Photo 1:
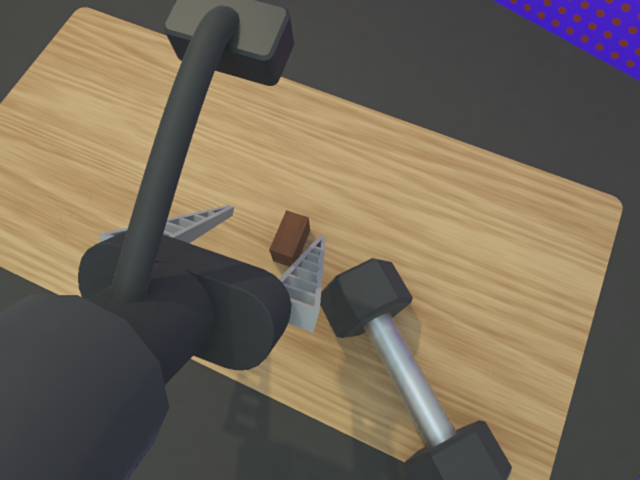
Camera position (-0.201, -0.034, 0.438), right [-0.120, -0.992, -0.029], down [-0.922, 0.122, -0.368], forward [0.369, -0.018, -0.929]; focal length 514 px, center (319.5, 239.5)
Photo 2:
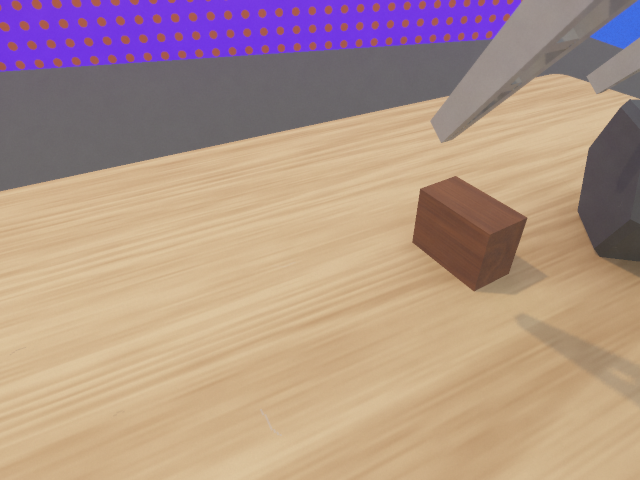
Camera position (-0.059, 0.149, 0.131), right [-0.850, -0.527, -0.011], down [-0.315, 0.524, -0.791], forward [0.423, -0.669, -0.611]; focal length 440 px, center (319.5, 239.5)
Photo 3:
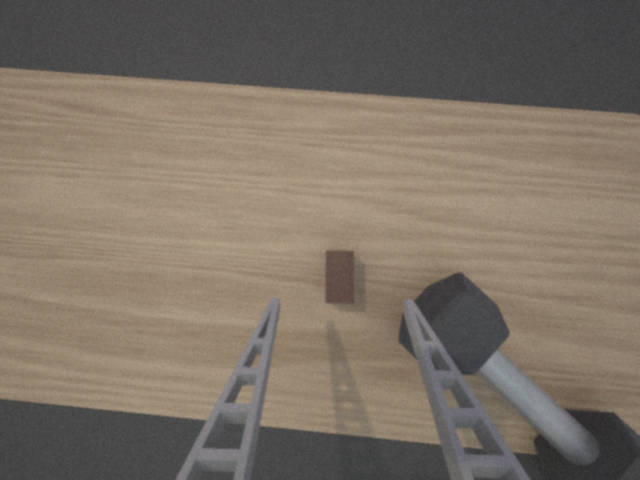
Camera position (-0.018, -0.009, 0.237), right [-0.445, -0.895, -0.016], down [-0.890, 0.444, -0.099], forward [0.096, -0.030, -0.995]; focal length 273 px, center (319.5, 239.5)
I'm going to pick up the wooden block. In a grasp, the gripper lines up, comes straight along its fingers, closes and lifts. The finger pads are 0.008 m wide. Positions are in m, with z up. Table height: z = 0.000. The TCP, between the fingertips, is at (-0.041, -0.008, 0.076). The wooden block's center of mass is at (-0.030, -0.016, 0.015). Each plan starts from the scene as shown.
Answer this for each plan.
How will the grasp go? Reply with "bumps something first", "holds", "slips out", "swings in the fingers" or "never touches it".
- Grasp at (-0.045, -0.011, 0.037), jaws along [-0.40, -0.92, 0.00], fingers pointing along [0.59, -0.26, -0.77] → never touches it
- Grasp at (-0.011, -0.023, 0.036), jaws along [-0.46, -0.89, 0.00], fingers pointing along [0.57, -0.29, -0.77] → never touches it
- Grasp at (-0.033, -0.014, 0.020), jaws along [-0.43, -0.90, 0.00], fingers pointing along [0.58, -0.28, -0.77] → holds
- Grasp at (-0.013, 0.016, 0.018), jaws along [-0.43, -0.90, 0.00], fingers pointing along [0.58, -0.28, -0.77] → bumps something first
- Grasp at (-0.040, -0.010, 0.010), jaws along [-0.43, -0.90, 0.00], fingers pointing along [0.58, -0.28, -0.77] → bumps something first
